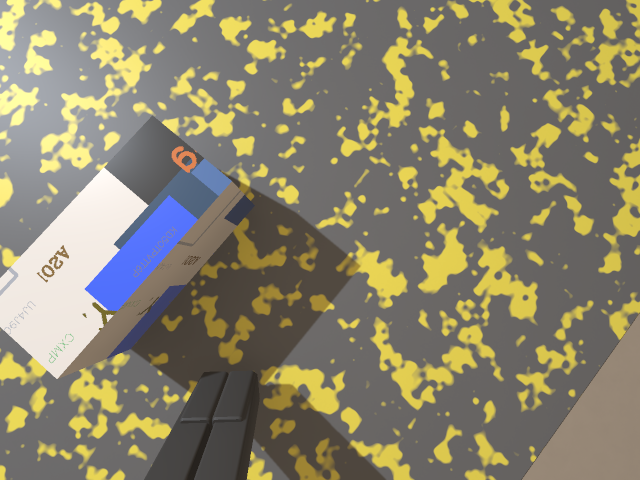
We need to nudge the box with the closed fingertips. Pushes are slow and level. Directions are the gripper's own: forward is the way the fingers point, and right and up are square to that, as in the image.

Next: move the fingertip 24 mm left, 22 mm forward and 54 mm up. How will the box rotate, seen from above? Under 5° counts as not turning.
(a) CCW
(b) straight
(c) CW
a

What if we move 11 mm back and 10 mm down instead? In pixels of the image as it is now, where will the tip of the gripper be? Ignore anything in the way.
(225, 436)
